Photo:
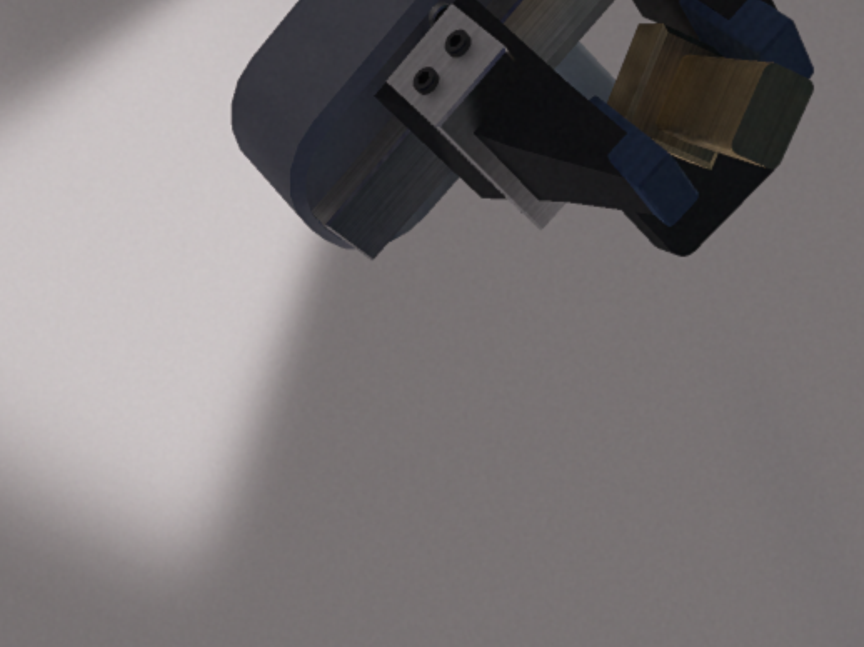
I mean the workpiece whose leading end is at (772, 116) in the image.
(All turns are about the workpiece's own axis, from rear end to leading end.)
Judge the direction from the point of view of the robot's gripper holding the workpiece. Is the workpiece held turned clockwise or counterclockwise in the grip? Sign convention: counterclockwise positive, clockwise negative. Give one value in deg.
-22

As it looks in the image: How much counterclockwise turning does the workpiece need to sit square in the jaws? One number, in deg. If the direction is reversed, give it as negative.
-22

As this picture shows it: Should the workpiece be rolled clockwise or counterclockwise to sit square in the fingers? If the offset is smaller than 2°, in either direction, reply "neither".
Clockwise
